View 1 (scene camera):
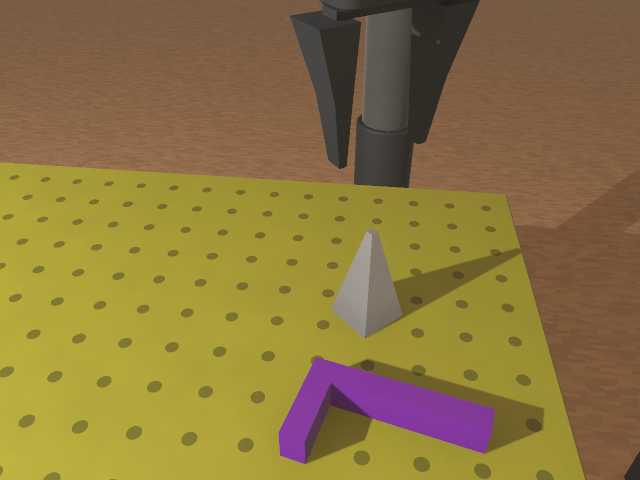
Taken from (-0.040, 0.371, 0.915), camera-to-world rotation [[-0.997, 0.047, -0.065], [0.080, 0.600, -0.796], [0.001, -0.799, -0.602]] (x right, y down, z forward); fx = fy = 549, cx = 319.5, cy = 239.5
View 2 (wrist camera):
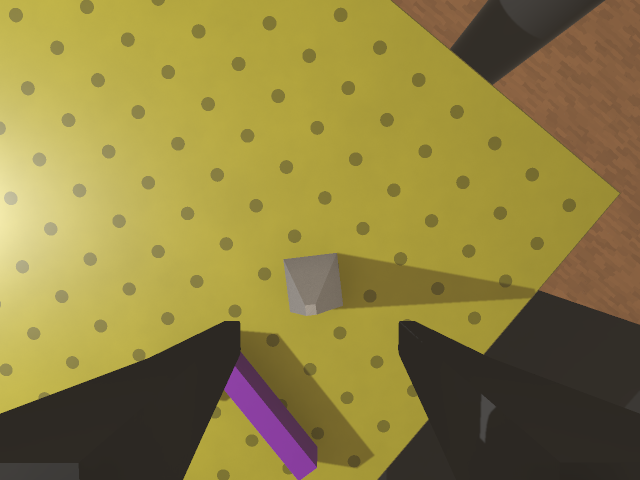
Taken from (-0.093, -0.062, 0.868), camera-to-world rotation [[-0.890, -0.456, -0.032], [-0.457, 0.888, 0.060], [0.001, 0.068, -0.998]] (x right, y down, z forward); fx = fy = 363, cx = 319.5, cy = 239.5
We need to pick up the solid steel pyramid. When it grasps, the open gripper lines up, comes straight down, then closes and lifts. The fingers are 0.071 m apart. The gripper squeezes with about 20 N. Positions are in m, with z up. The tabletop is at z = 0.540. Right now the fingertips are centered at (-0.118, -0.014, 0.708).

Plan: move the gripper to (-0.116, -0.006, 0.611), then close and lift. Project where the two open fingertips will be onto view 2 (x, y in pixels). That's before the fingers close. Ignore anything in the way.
(262, 300) and (361, 300)

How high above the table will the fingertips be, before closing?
0.071 m

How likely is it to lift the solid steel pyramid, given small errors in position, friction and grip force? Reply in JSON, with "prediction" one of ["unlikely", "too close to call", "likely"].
{"prediction": "too close to call"}

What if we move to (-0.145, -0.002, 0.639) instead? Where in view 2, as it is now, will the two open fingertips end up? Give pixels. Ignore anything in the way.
(293, 335) and (403, 335)

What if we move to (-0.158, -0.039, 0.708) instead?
(346, 327) and (503, 327)

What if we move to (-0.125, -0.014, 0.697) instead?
(258, 336) and (406, 336)

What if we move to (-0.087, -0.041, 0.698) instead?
(211, 248) and (362, 248)

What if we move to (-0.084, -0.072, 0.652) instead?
(253, 193) and (373, 193)

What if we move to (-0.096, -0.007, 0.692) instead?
(201, 318) and (345, 318)

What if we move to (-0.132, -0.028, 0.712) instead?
(280, 325) and (443, 325)

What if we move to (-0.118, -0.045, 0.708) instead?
(271, 276) and (431, 275)
